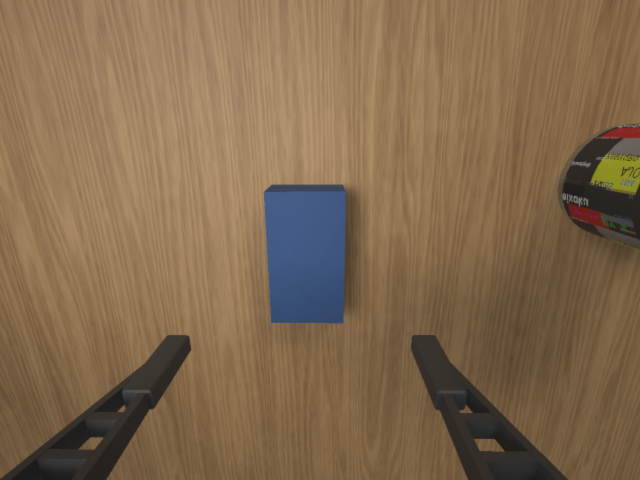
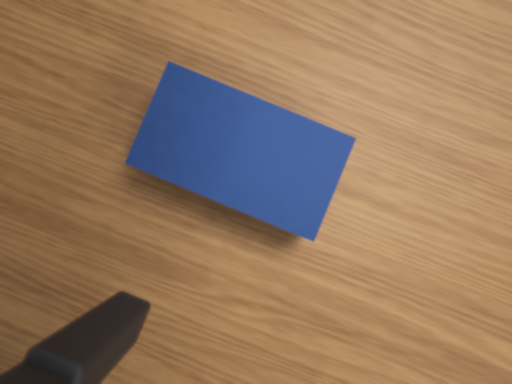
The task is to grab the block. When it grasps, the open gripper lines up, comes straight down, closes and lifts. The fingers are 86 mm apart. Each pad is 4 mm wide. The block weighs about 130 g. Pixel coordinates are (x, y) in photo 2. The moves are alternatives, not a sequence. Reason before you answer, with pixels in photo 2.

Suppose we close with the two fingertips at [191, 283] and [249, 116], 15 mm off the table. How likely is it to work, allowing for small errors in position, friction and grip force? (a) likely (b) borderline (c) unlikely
Way in: a finger hits the block at [255, 107].
Answer: c

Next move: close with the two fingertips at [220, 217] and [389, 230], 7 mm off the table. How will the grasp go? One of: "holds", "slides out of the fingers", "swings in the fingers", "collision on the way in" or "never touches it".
Way in: clear.
The fingers overlap it by 25 mm from their tips.
They meet a corner or a slope.
That's too steep for friction to hold.
Answer: slides out of the fingers
